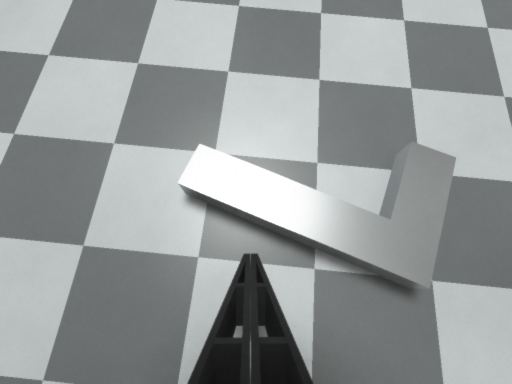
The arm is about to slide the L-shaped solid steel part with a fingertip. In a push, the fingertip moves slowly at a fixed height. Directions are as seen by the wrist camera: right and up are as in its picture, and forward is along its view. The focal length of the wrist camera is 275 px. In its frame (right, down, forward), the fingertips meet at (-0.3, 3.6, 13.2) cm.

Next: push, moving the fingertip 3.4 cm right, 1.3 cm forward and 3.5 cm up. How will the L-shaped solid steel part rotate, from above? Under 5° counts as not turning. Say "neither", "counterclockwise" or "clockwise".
clockwise

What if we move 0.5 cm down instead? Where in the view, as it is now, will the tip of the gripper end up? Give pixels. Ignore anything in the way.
(250, 277)
